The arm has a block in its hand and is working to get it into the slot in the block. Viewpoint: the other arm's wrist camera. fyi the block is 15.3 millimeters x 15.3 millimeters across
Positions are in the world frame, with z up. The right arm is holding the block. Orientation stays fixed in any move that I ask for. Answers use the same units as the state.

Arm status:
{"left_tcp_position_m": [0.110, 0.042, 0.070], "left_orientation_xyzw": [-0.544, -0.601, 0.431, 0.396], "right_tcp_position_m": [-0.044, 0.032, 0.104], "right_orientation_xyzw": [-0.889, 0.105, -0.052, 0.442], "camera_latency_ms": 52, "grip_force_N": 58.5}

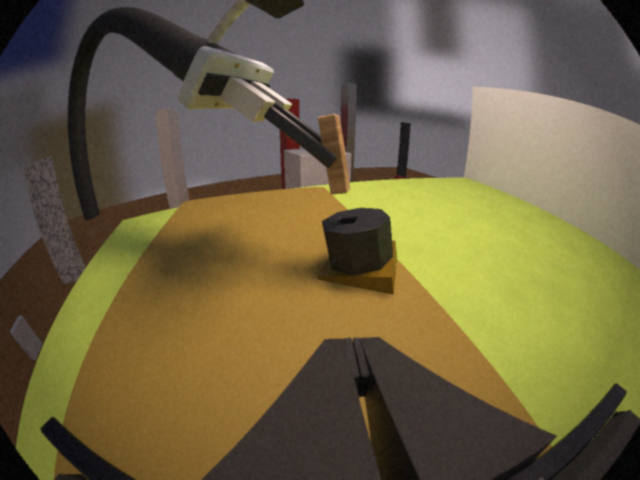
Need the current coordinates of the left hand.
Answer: [0.110, 0.042, 0.070]
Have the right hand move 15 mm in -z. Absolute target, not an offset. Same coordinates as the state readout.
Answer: [-0.044, 0.032, 0.089]
